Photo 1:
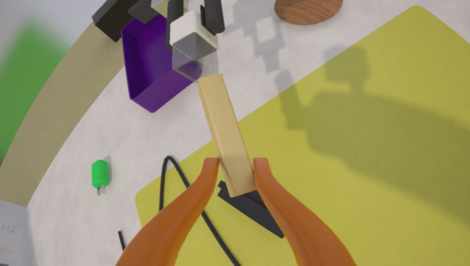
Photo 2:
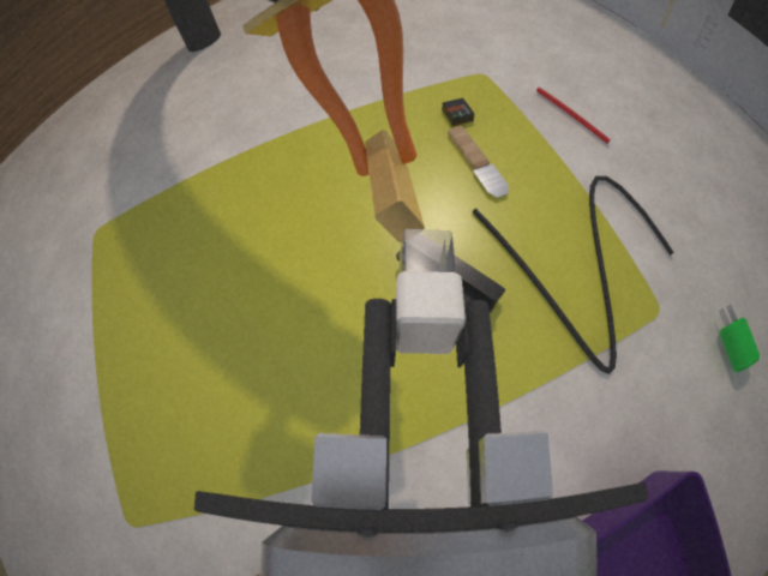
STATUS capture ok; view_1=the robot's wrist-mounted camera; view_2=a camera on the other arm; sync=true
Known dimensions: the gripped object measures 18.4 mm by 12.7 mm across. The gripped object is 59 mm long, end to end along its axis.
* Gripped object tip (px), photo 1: (209, 83)
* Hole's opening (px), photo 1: (196, 71)
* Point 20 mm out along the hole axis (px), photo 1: (198, 102)
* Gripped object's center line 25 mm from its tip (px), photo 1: (223, 126)
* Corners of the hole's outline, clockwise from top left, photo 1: (176, 69), (195, 59), (214, 73), (197, 81)
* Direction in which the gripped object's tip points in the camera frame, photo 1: [-0.30, -0.93, 0.21]
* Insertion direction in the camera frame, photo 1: [-0.12, -0.95, 0.29]
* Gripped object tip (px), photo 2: (400, 222)
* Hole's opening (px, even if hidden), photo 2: (424, 249)
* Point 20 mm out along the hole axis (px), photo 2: (422, 209)
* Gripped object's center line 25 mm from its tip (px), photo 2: (392, 186)
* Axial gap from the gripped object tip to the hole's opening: 12.1 mm
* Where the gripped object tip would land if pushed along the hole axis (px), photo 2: (400, 247)
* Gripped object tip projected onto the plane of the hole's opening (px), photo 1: (208, 65)
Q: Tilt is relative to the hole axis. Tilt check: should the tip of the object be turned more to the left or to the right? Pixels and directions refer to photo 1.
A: right
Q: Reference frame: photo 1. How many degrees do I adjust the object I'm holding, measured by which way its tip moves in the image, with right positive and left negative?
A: 11°
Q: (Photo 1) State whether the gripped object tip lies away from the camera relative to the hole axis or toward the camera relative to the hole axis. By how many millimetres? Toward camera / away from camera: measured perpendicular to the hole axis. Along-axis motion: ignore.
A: 5.5 mm toward
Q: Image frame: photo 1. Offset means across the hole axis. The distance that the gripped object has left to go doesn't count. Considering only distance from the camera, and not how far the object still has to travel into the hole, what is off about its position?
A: It is too close to the camera
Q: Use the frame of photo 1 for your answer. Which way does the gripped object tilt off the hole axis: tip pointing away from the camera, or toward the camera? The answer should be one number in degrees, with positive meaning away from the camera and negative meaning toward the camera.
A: -3
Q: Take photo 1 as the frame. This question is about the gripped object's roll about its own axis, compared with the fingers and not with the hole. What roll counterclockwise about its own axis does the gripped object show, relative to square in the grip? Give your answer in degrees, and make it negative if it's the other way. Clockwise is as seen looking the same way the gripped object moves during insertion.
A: -7
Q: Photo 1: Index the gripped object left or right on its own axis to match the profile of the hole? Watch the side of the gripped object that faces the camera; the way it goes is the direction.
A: Left
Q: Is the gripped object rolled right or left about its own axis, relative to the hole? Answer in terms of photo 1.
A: Right
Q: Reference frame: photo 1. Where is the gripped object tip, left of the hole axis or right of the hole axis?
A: Right
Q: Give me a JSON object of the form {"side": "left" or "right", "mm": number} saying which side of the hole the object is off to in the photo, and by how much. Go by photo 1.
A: {"side": "right", "mm": 6.9}
